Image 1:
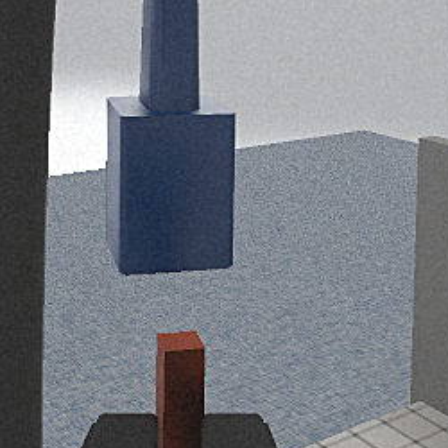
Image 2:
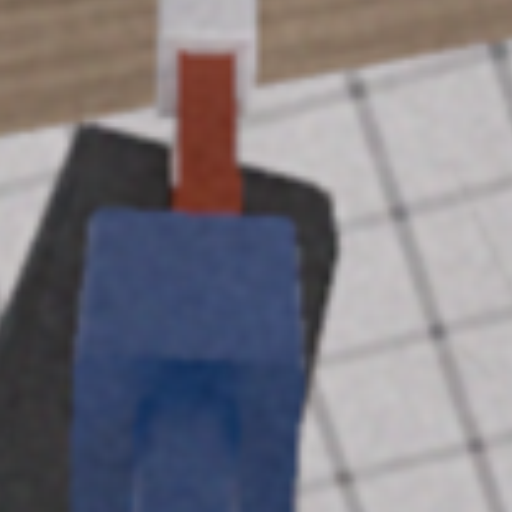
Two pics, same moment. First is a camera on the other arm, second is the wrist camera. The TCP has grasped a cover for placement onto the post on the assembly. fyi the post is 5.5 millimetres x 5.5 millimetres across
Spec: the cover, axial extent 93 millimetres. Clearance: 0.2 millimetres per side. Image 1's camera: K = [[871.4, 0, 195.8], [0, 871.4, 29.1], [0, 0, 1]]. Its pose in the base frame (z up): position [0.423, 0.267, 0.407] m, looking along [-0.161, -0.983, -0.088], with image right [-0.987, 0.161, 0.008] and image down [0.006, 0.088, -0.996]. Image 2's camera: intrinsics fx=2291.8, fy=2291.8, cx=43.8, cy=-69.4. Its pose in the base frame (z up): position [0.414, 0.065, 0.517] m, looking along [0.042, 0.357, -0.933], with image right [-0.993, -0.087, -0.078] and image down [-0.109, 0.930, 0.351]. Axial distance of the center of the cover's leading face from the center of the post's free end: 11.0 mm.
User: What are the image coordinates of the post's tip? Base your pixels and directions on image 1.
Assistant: (180, 340)
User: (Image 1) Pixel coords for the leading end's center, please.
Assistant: (166, 253)
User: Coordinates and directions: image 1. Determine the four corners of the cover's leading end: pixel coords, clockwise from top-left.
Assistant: (104, 238), (206, 232), (234, 269), (119, 277)
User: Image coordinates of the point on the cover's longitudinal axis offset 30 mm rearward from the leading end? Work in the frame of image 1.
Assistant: (169, 36)
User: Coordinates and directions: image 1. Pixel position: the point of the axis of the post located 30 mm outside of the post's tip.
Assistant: (184, 121)
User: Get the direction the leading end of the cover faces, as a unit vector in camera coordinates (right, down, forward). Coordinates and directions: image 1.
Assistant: [-0.02, 1.00, 0.09]
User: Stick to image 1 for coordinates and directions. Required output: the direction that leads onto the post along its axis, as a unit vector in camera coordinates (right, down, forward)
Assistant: [-0.02, 1.00, 0.08]
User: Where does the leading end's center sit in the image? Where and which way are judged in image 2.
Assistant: (189, 301)
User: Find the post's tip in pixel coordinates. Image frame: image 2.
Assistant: (205, 272)
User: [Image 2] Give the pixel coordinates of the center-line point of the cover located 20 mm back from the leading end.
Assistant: (185, 451)
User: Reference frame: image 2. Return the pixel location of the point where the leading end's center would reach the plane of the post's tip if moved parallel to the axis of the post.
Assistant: (190, 232)
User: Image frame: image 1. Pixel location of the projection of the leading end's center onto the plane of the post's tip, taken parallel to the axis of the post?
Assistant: (165, 330)
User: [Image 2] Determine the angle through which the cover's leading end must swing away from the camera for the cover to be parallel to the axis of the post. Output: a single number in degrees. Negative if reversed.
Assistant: 0.3
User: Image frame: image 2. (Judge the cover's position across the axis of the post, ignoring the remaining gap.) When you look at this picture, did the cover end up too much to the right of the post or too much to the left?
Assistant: left
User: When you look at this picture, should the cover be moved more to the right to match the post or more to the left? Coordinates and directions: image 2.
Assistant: right
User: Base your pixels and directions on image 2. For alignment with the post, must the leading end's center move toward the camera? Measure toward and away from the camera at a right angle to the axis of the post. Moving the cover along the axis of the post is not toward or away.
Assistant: no
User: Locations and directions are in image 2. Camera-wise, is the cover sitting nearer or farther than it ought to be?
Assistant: nearer
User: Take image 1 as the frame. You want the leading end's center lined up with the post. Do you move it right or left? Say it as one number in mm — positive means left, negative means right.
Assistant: -2
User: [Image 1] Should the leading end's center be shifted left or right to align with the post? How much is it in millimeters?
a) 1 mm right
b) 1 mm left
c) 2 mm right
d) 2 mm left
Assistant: c
